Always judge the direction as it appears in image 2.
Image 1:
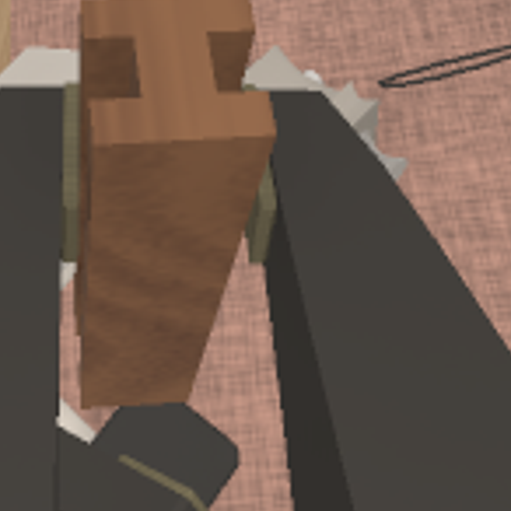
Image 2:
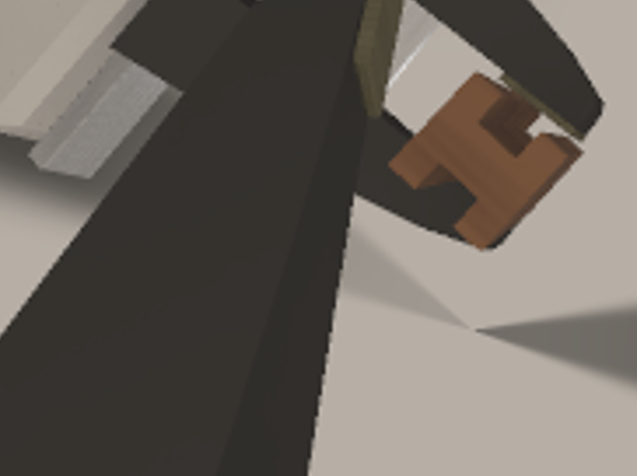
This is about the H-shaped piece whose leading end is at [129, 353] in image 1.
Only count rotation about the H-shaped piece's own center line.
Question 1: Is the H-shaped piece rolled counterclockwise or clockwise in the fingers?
clockwise
